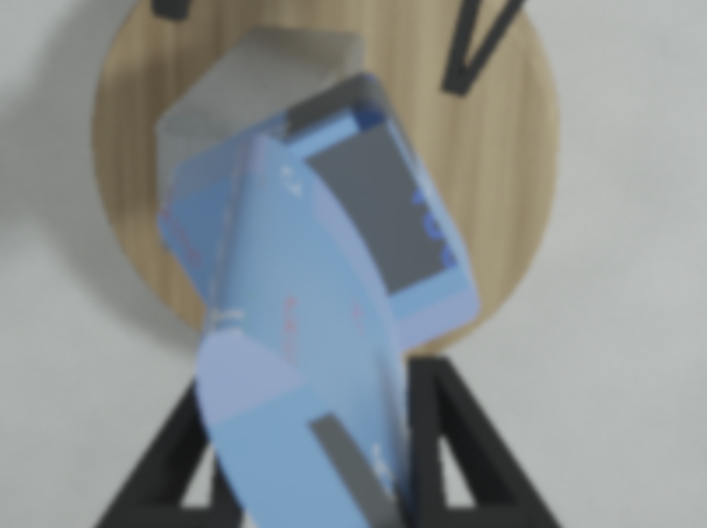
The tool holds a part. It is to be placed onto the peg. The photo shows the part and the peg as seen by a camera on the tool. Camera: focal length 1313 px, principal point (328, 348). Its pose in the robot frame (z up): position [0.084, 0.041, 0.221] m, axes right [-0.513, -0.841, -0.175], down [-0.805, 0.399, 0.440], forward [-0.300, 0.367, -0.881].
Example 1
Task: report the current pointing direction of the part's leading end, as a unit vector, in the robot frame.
[0.10, 0.15, -0.98]
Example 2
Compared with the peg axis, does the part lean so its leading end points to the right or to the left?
left
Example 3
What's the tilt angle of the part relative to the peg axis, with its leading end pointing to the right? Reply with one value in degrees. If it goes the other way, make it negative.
-10
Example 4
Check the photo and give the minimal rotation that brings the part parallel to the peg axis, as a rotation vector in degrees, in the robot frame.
[-9, 5, 0]
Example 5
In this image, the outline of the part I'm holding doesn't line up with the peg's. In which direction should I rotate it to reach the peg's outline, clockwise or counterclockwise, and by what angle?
Clockwise, 29°.
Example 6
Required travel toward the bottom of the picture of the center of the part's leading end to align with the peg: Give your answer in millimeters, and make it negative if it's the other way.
5.3
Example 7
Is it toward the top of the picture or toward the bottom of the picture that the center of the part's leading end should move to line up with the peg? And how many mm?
down, 5.3 mm
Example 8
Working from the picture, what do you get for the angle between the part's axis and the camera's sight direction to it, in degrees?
21°
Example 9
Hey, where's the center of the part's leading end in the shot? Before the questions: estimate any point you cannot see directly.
(321, 215)
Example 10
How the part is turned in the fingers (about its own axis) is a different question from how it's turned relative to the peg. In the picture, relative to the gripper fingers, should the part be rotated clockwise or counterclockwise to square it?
It should be rotated clockwise.
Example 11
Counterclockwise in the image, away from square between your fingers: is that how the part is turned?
Yes
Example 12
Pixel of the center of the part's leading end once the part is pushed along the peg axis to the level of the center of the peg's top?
(348, 163)
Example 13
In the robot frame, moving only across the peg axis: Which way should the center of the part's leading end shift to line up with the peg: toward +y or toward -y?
+y
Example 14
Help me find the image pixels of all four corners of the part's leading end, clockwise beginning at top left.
(166, 168), (372, 64), (471, 260), (275, 350)
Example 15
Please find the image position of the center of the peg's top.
(225, 197)
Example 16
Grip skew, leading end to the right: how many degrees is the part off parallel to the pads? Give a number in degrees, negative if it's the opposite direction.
0
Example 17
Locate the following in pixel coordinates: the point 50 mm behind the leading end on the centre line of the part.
(318, 458)
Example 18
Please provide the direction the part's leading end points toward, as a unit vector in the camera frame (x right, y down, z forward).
[0.00, -0.45, 0.89]
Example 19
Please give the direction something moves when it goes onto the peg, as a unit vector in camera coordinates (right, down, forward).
[0.18, -0.44, 0.88]
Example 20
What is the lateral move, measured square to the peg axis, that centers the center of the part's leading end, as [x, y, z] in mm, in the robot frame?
[3.4, 15.8, 0.0]
